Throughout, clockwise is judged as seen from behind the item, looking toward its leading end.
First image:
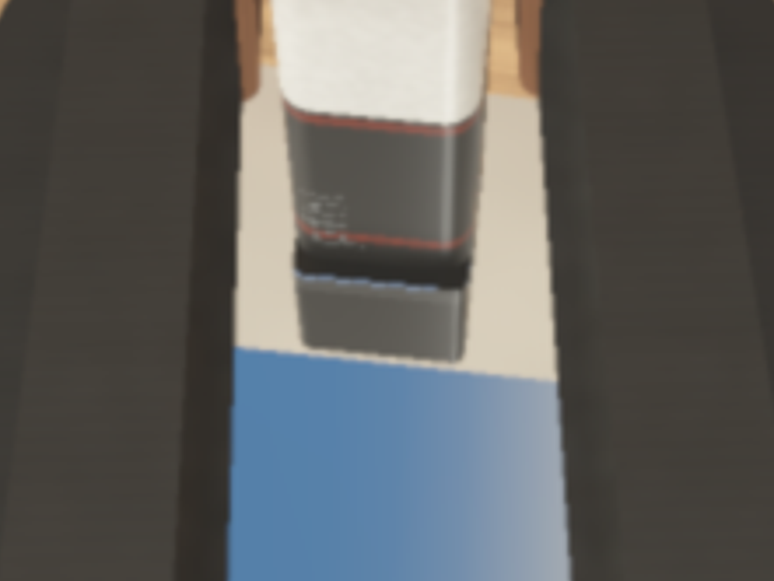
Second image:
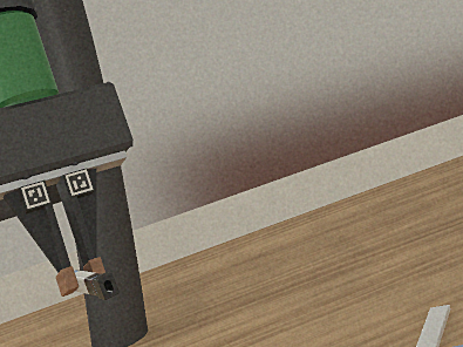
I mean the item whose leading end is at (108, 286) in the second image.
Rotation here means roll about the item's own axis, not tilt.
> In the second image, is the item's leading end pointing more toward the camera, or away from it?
toward
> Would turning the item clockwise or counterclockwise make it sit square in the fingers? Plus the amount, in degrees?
counterclockwise, 7 degrees
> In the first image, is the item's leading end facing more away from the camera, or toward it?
away
